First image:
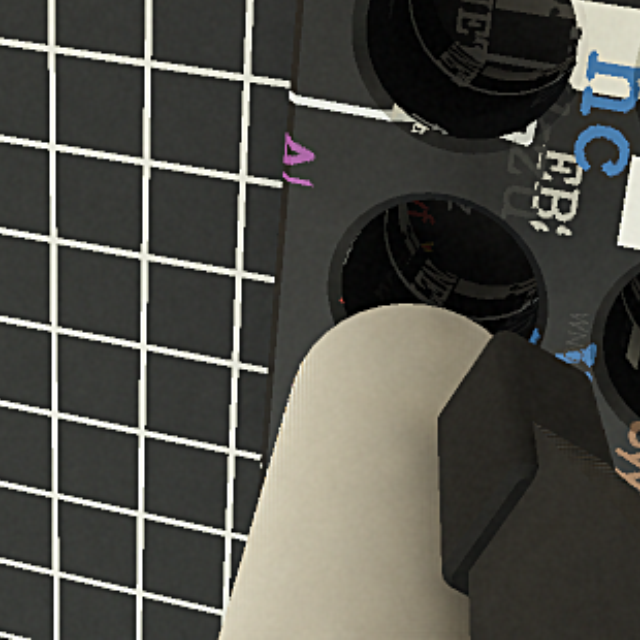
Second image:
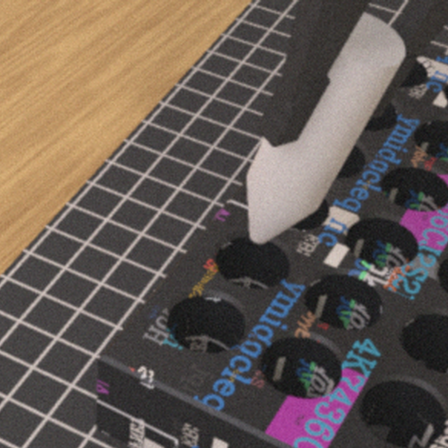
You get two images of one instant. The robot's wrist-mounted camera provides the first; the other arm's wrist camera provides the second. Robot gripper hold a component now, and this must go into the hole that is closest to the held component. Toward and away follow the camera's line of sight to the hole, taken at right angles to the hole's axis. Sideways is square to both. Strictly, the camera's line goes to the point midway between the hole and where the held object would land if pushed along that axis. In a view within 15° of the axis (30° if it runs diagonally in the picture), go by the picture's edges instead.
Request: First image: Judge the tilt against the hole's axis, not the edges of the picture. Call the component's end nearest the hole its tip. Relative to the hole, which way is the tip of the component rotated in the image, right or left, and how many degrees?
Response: Left, 9 degrees
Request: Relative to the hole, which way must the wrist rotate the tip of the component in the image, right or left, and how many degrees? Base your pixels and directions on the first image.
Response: Right, 9 degrees
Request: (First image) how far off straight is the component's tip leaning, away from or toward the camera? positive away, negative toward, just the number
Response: +8°
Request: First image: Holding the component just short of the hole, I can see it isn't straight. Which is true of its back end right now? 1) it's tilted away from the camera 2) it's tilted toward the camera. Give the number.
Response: 2
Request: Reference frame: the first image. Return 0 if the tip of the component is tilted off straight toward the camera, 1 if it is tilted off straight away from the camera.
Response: 1
